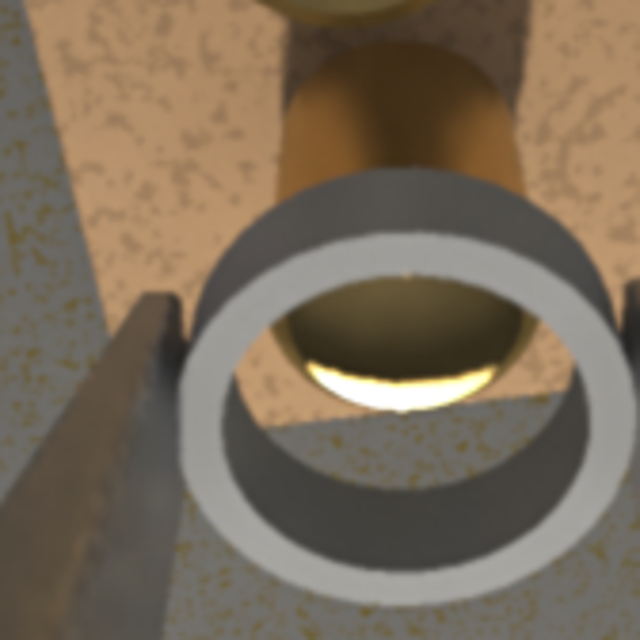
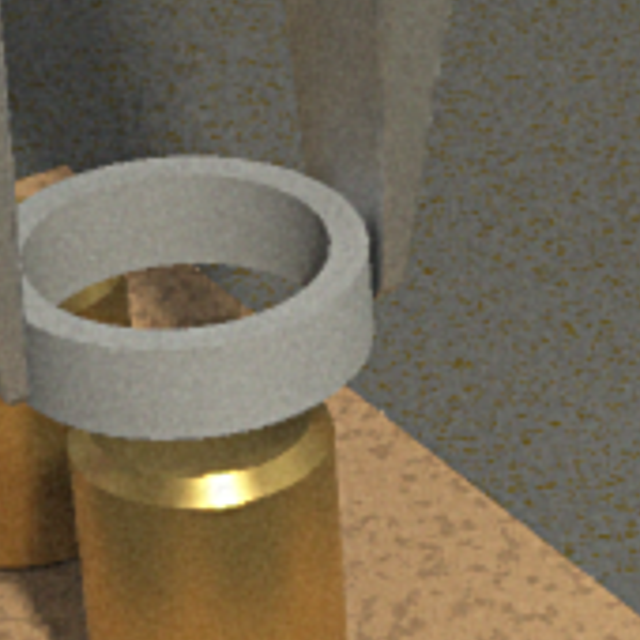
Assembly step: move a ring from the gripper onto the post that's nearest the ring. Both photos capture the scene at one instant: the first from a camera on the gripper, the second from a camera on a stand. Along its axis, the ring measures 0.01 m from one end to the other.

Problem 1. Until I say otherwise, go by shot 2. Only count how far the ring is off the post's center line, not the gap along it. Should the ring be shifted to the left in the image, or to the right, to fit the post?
It should be shifted to the right.
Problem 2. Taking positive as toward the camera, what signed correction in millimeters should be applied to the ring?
+1.0 mm
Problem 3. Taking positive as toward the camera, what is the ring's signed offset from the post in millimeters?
-1.0 mm
